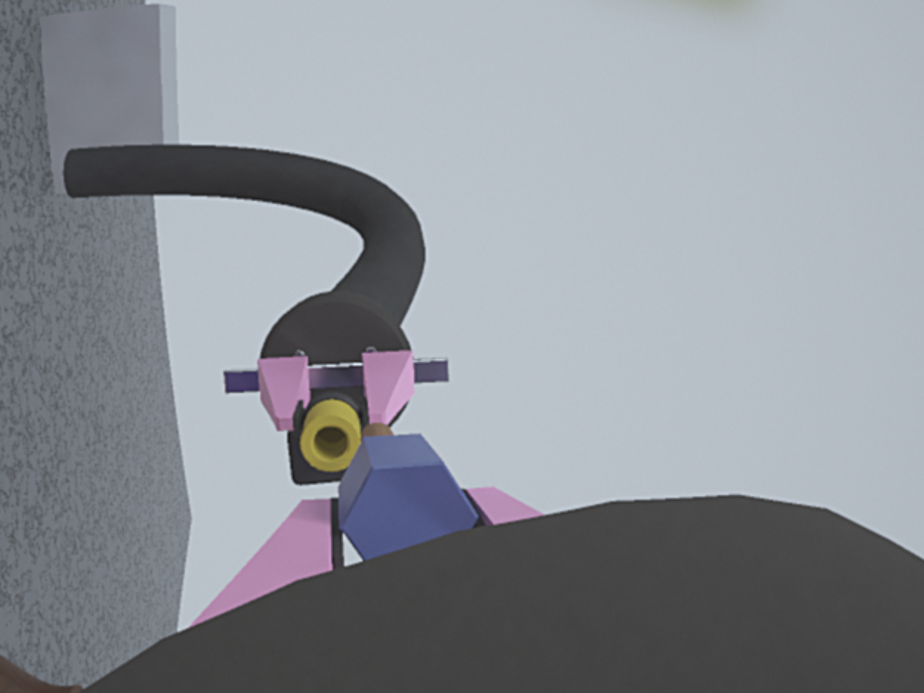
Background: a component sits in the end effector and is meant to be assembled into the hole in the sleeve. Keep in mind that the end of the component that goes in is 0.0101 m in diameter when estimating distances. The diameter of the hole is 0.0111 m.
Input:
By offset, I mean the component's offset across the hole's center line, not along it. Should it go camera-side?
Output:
No.
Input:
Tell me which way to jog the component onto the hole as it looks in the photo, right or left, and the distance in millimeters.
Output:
Left, 14 millimeters
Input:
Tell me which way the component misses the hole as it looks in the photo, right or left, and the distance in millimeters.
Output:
Right, 14 millimeters
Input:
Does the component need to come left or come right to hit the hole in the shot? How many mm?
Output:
Left, 14 mm
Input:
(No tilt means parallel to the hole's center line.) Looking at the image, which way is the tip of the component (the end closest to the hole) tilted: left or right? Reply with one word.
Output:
left
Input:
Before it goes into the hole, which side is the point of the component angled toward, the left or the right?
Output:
It's angled toward the left.
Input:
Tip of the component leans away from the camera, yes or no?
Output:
Yes
